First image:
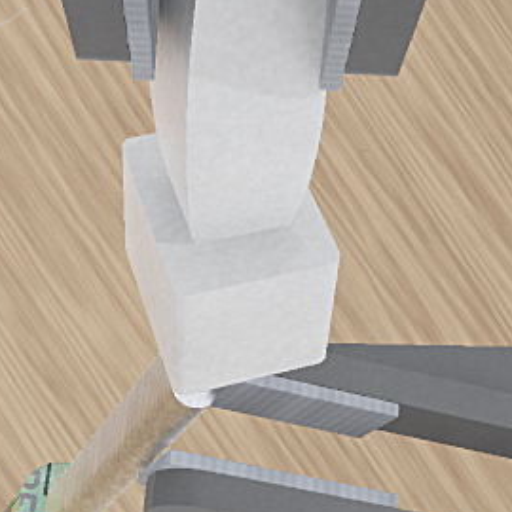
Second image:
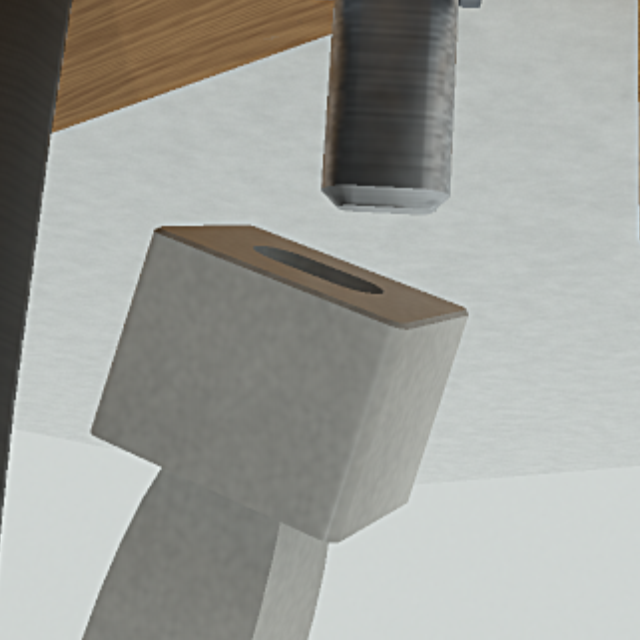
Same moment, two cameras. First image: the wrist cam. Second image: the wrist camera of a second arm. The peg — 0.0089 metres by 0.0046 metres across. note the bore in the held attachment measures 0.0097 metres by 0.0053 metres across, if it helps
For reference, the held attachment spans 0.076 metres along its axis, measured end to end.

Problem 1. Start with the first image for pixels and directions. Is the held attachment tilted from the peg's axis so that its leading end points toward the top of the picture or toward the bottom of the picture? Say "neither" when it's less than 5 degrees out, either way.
down
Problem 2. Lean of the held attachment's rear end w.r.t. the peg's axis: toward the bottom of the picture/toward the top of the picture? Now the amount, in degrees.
up, 16 degrees
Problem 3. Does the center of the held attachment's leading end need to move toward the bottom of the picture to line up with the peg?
yes
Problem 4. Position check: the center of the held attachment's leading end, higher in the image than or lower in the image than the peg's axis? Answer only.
higher
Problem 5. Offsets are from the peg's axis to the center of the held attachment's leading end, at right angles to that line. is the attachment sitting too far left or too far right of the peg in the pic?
too far right
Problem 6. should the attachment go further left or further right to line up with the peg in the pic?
further left
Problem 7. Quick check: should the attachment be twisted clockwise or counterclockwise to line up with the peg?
clockwise
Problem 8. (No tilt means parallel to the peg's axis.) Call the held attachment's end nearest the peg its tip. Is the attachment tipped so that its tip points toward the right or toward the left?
Its tip points toward the right.
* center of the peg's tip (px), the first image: (200, 358)
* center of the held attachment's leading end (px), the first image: (222, 301)
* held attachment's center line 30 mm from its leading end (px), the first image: (234, 59)
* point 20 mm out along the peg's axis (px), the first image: (272, 278)
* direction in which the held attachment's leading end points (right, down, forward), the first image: [-0.05, 0.69, 0.72]
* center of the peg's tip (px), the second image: (384, 210)
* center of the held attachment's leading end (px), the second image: (318, 269)
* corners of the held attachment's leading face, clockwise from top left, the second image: (149, 225), (248, 223), (474, 310), (404, 326)
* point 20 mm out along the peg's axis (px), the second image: (367, 512)
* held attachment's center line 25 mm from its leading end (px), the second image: (206, 616)
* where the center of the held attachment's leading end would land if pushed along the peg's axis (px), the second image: (322, 205)
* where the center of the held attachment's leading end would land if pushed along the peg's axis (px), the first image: (208, 318)
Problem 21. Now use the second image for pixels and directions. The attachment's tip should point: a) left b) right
a
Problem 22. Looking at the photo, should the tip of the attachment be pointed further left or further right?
It should be pointed further left.
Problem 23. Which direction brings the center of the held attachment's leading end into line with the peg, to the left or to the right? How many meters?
right, 0.004 m
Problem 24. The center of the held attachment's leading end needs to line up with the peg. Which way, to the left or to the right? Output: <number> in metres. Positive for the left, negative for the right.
-0.004
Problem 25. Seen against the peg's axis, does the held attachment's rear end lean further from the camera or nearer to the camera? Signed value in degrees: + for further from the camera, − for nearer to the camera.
18
